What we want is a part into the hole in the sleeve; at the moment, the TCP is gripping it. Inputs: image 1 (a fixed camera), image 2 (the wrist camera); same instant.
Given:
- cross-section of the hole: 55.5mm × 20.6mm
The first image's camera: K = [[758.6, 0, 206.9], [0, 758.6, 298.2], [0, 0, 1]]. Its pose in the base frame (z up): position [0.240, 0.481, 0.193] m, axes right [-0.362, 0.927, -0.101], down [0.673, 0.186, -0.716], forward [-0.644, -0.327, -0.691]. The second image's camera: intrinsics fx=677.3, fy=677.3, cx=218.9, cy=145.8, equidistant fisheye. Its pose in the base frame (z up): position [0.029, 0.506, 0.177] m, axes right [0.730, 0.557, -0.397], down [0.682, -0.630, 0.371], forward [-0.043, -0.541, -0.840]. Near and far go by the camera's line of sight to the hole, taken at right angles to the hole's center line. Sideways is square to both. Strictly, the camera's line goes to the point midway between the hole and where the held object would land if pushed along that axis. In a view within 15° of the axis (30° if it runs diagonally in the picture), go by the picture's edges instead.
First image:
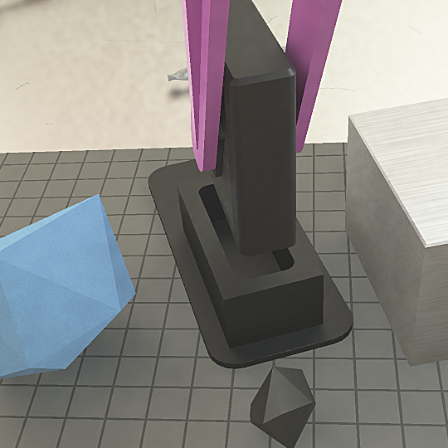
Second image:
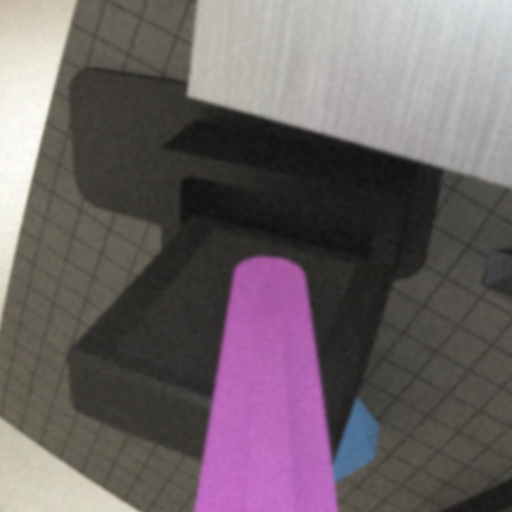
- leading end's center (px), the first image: (248, 203)
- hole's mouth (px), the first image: (243, 224)
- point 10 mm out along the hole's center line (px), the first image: (241, 201)
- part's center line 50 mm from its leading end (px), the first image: (240, 62)
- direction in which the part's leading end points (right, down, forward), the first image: [0.08, 0.70, 0.71]
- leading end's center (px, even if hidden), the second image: (286, 266)
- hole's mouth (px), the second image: (272, 227)
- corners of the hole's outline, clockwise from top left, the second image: (180, 173), (376, 216), (366, 281), (180, 236)
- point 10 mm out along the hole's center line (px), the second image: (259, 245)
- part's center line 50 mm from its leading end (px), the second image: (208, 397)
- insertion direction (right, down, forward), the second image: [0.40, -0.37, 0.84]
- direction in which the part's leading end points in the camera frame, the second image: [0.38, -0.36, 0.85]
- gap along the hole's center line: 16 mm
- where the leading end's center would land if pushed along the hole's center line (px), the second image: (305, 235)
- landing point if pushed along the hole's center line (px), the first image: (251, 241)
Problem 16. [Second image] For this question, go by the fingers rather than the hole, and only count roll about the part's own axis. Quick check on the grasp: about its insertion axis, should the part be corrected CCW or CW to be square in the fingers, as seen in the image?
CCW
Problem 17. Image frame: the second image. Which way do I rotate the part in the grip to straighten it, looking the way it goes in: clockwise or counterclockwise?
counterclockwise
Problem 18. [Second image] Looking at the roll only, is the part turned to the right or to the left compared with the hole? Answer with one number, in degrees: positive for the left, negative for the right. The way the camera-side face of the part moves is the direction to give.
-2
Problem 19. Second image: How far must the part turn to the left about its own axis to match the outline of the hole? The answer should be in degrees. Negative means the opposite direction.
2
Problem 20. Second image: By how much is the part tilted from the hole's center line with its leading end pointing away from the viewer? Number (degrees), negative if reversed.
1
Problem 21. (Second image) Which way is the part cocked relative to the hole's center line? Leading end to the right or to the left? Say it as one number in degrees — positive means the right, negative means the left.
-1
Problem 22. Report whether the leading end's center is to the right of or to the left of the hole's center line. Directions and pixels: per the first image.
right
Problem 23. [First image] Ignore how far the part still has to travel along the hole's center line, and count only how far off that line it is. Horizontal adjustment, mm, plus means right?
-2 mm
